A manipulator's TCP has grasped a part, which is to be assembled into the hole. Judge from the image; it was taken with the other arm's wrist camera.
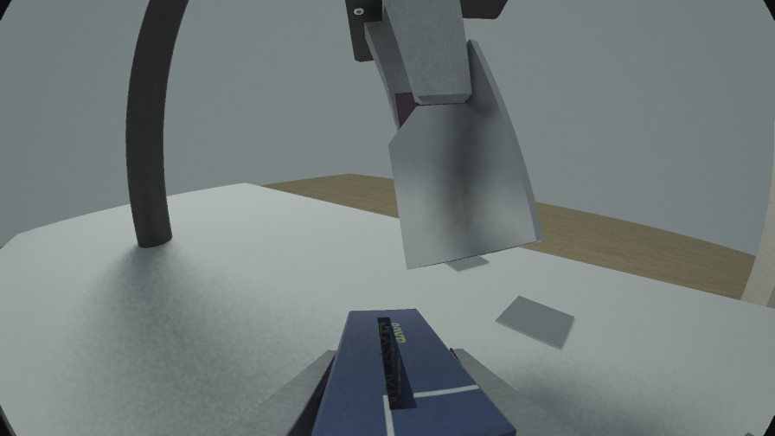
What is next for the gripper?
Tilt the part's back end 7° right and 5° towards the camera, pivoting on its leading end. Twist it 17° clockwise, as seen from its back end. Move the part 18.6 mm left and 5.6 mm towards the camera. Then slide it straight in.

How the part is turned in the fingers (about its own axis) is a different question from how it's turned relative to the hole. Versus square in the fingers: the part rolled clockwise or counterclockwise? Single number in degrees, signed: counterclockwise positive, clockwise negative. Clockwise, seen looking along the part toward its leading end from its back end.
+21

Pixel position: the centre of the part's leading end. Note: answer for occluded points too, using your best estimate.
[454, 260]

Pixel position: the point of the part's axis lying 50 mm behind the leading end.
[424, 111]

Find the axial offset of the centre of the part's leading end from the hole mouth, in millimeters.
23.4 mm

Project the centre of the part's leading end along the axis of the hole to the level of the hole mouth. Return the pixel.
[454, 338]
